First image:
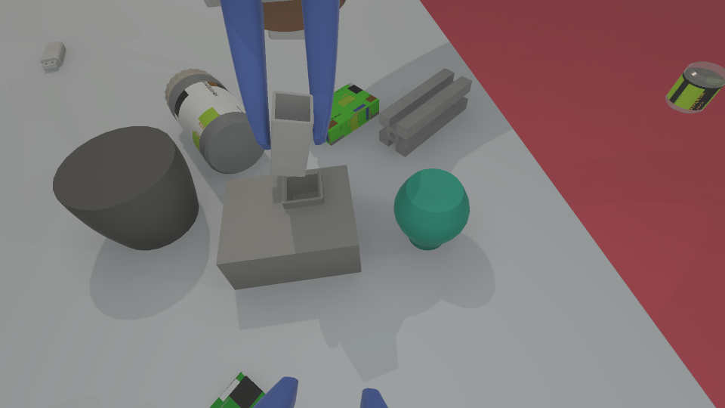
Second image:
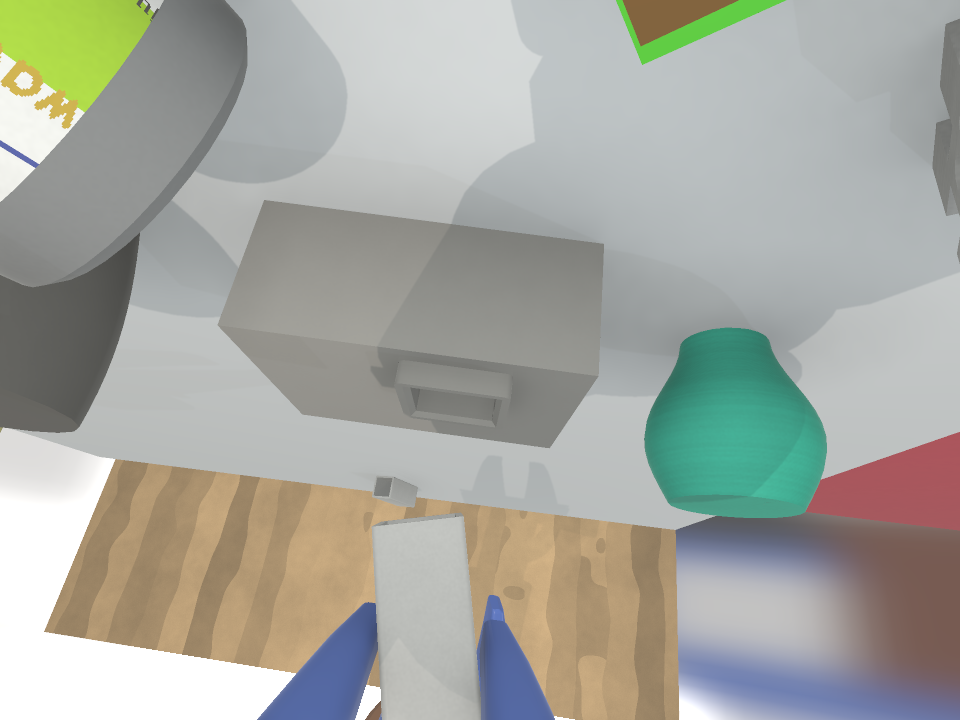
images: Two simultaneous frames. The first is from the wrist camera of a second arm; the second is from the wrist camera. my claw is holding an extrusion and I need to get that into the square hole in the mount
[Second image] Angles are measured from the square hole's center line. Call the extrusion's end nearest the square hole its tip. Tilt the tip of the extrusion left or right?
Right

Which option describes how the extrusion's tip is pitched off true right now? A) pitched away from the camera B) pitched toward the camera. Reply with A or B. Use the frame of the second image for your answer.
B

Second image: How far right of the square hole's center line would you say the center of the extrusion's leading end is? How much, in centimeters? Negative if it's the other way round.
-0.35

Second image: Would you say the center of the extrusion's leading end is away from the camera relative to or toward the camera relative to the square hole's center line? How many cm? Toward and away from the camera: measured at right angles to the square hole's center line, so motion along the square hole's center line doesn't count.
0.40 cm away

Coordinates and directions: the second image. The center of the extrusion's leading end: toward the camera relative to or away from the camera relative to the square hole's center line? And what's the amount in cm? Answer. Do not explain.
0.40 cm away
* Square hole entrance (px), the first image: [302, 185]
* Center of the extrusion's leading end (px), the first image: [288, 162]
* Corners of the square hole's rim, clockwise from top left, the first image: [286, 176], [316, 172], [318, 195], [286, 199]
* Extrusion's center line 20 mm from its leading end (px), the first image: [290, 140]
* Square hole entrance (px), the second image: [452, 408]
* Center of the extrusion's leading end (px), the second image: [419, 519]
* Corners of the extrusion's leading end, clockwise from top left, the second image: [370, 526], [381, 521], [460, 512], [463, 516]
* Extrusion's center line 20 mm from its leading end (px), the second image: [426, 611]
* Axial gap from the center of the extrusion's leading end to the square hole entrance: 2.66 cm
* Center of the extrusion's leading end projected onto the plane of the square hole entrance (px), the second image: [438, 411]
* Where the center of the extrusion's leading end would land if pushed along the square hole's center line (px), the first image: [296, 190]

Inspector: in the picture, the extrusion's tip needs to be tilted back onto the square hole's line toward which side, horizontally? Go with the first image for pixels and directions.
Right

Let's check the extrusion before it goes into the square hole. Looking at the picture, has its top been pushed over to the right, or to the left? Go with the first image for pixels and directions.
Right
